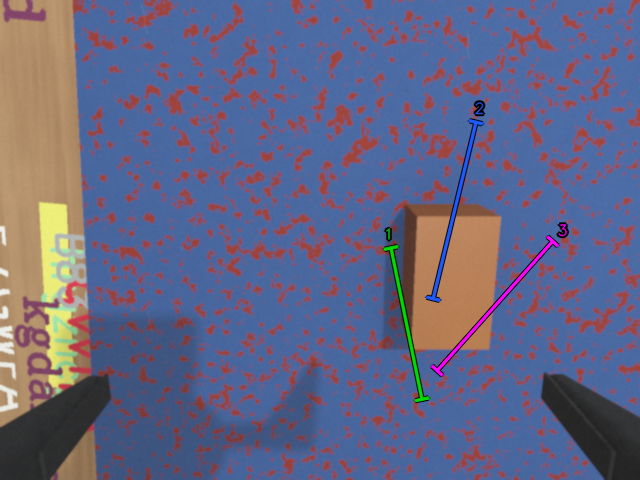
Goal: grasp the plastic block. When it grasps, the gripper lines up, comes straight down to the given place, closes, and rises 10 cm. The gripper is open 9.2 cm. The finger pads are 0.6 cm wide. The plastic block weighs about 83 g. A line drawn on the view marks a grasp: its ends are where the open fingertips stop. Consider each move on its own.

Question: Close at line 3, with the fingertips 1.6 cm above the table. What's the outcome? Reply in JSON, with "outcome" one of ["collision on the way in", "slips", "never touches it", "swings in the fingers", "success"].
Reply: {"outcome": "slips"}

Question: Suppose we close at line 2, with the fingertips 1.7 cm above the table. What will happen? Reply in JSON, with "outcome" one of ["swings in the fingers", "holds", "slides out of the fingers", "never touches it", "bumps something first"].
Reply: {"outcome": "bumps something first"}
